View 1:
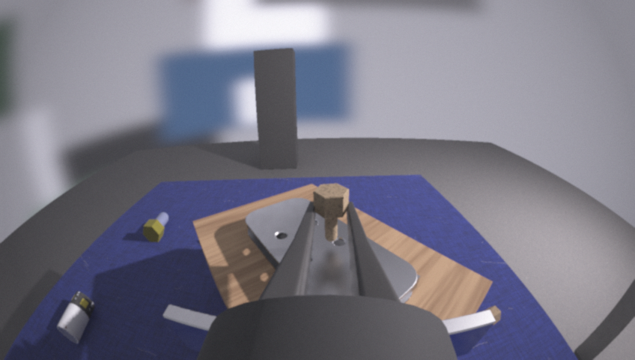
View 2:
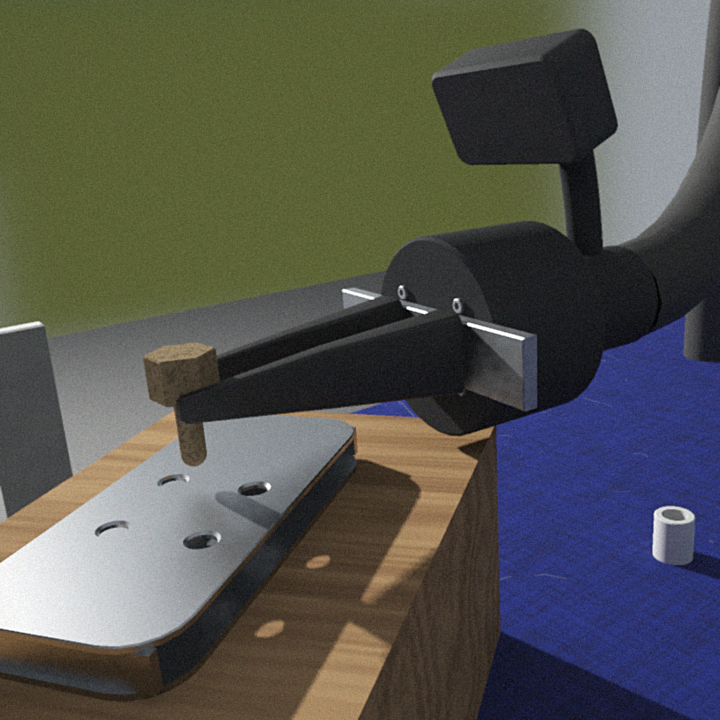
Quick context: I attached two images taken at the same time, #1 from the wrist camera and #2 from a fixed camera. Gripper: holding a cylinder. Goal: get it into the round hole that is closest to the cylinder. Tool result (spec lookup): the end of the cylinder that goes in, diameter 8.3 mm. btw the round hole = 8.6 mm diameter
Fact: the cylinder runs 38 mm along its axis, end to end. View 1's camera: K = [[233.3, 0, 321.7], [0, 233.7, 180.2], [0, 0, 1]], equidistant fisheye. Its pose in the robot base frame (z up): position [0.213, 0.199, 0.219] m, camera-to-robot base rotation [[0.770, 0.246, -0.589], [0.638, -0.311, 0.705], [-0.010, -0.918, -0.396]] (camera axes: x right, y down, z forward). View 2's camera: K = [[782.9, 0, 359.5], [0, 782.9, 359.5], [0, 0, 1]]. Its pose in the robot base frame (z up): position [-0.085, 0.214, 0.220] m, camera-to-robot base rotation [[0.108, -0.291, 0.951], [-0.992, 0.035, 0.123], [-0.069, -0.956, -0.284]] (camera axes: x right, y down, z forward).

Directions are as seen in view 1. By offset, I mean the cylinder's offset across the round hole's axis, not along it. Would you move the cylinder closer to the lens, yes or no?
No
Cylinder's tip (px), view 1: [330, 240]
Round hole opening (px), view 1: [339, 241]
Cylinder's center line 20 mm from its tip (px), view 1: [331, 215]
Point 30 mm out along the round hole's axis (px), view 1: [340, 204]
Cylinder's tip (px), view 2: [195, 465]
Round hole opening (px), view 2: [173, 480]
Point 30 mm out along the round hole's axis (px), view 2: [160, 393]
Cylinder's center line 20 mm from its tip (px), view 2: [187, 406]
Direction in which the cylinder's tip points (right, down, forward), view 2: [0.07, 0.95, 0.29]
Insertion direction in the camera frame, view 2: [0.07, 0.96, 0.28]
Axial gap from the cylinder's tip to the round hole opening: 5.8 mm
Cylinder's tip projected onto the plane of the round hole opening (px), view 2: [197, 481]
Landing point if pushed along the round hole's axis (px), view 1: [330, 246]
